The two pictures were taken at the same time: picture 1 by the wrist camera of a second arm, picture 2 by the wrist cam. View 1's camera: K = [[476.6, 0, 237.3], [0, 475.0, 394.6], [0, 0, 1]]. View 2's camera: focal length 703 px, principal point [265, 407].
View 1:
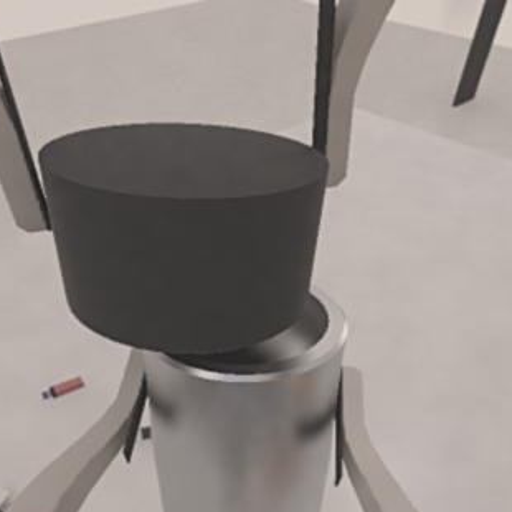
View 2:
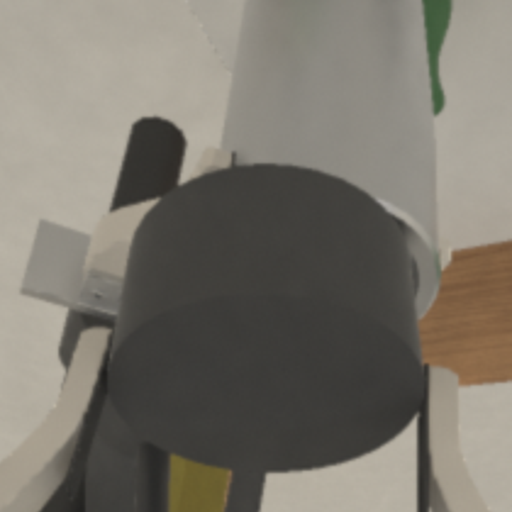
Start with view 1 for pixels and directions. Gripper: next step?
Swing the gripped lid's rear end 2.8° left, pivoting on its leading end. Move the gripped lid 13 mm right and 4 mm to the near side. Then slide it straight on.
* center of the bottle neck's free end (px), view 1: [243, 314]
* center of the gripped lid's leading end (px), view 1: [189, 287]
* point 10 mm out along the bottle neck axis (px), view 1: [243, 276]
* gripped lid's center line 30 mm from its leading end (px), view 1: [187, 153]
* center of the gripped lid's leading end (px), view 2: [268, 278]
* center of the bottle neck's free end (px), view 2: [322, 286]
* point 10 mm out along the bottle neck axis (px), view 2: [320, 321]
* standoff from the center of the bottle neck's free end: 6 mm
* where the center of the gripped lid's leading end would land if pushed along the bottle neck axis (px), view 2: [270, 259]
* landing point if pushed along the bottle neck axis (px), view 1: [191, 306]
